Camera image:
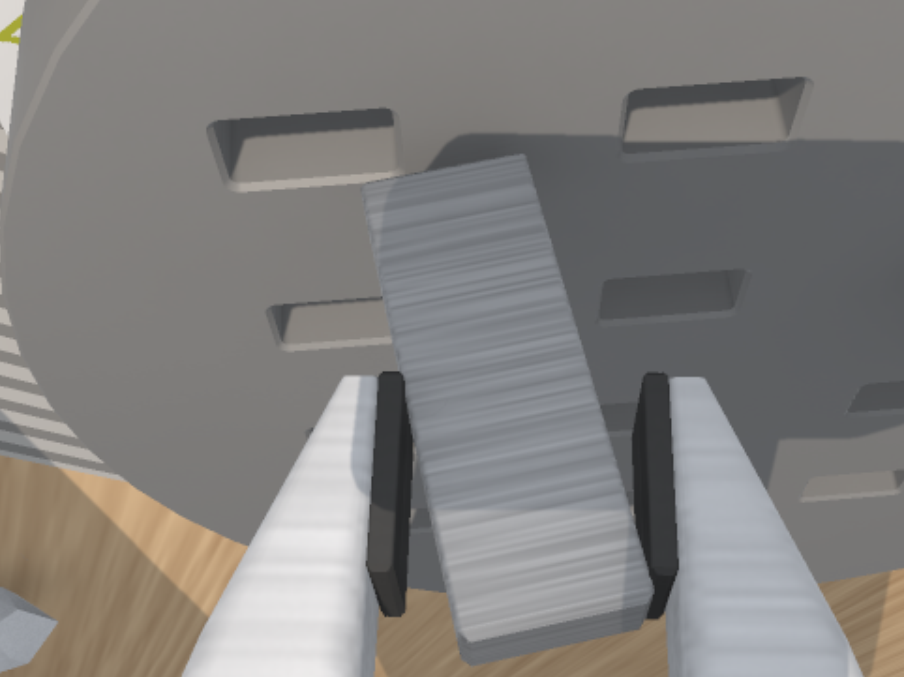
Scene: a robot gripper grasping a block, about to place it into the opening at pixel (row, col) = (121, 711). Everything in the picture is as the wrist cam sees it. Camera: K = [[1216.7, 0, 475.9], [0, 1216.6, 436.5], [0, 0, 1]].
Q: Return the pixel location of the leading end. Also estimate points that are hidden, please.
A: (443, 190)
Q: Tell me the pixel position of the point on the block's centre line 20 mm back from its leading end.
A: (489, 367)
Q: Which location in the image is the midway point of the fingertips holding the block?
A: (522, 403)
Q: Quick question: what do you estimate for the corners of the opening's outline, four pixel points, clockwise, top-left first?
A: (630, 94), (809, 80), (788, 146), (621, 159)
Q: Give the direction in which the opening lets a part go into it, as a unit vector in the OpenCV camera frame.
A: [-0.08, -0.89, 0.44]
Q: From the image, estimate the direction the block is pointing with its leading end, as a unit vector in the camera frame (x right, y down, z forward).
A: [-0.21, -0.88, 0.43]
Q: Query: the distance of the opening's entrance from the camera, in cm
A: 12.1 cm
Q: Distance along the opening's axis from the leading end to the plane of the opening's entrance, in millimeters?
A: 2.6 mm
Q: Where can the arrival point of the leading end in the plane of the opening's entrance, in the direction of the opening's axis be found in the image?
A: (442, 168)
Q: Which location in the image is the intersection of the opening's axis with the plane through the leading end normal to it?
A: (716, 143)
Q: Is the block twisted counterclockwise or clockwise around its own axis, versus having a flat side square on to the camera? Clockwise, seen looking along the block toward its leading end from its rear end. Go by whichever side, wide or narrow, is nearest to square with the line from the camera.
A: clockwise
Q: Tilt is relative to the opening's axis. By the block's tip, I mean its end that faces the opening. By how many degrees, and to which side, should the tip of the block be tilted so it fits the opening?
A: 8° to the right
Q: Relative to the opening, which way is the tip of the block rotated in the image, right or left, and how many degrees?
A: Left, 8 degrees
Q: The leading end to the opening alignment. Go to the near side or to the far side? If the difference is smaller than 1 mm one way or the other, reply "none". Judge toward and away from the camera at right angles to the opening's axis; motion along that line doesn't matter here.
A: none
